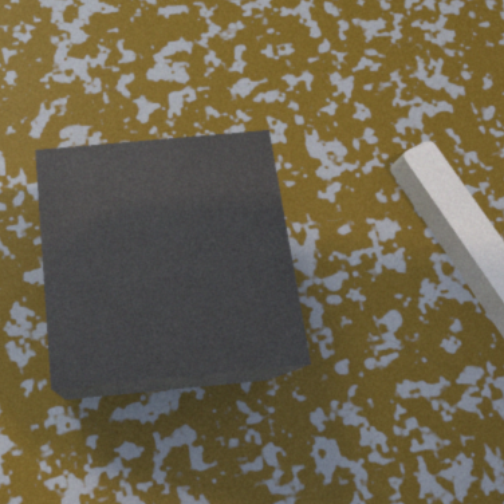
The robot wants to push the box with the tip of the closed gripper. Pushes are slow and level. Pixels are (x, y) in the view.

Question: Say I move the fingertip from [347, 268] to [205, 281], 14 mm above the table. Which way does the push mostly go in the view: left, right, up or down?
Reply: left

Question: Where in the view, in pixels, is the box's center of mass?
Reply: [160, 273]

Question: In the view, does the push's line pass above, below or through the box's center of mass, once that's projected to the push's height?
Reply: Through it

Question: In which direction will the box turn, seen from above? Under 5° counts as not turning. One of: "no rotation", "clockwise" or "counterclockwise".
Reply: no rotation
